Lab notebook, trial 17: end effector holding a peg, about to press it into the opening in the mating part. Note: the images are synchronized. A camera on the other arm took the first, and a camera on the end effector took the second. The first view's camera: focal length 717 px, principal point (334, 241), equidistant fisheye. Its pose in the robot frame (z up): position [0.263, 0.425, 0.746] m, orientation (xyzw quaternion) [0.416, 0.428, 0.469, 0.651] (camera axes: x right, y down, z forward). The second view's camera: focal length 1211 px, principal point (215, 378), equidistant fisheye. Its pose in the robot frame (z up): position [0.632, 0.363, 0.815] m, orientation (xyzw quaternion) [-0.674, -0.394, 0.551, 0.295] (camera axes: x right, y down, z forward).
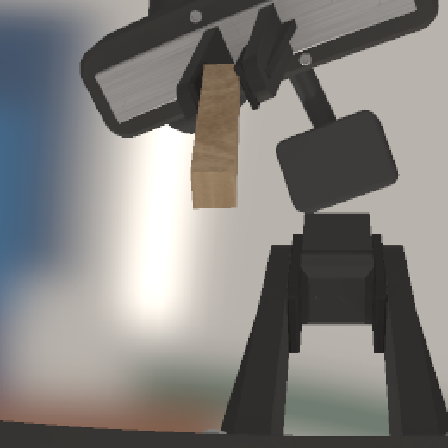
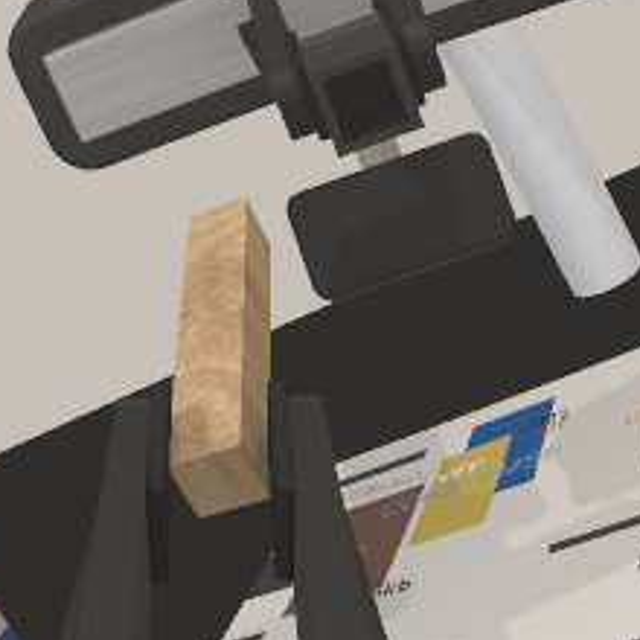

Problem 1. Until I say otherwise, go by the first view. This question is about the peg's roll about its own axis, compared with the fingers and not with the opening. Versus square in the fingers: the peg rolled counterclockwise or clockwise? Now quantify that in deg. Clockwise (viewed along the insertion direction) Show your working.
Across its tip, its midline runs from (191, 191) to (235, 190)
Square in the fingers, that would run from (194, 198) to (233, 182)
So it's rolled about 23° counterclockwise
Final answer: 23° counterclockwise

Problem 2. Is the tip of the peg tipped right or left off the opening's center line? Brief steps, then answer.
Tip at (213, 190)
50 mm back along its center line: (220, 95)
If it were straight, that would be at (239, 116)
The difference has a component of 20.6 px left
At about 3.28 px/mm, that's 20.6 / 3.28 = 6.3 mm
Its rear end leans asin(6.3 / 50) = 7° that way, so its tip points right
Final answer: Right

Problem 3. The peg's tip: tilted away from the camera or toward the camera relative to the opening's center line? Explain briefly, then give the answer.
Tip at (213, 190)
50 mm back along its center line: (220, 95)
If it were straight, that would be at (239, 116)
The difference has a component of 19.0 px toward the camera
At about 3.08 px/mm, that's 19.0 / 3.08 = 6.2 mm
Its rear end leans asin(6.2 / 50) = 7° that way, so its tip points away from the camera
Final answer: Away

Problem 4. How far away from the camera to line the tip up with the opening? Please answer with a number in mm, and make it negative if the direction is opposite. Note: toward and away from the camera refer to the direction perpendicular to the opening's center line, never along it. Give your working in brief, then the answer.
Tip at (213, 190), opening at (337, 240)
Gap along the axis ≈ 1.5 mm
Pushed straight in, it lands at (212, 193)
Its miss has a component of 27.4 px toward the camera
Scale that way ≈ 3.59 px/mm
Offset = 27.4 / 3.59 = 7.6 mm
Final answer: +7.6
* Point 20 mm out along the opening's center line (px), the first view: (337, 203)
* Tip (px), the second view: (229, 231)
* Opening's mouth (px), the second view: (366, 101)
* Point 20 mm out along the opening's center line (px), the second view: (383, 140)
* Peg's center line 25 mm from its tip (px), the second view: (226, 318)
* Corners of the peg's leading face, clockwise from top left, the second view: (188, 217), (246, 196), (270, 245), (214, 264)
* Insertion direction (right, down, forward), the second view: [-0.01, -0.51, 0.86]
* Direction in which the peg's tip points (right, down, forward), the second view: [0.03, -0.65, 0.76]
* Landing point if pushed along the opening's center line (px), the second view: (229, 227)

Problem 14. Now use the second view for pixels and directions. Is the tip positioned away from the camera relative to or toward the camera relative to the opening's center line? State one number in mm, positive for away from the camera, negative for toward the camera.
+17.9

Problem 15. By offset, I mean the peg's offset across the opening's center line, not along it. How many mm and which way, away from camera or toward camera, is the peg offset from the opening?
17.9 mm away from the camera.

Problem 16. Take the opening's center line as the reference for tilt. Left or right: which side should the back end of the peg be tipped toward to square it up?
Right
